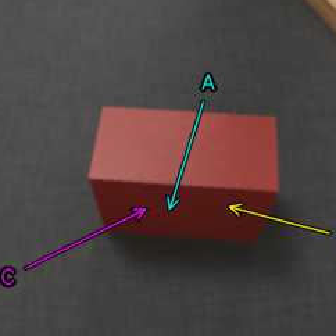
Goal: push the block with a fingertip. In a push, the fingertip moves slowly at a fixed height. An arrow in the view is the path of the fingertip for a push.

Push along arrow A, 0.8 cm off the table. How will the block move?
It slides, and turns counterclockwise by about 40° (seen from above).
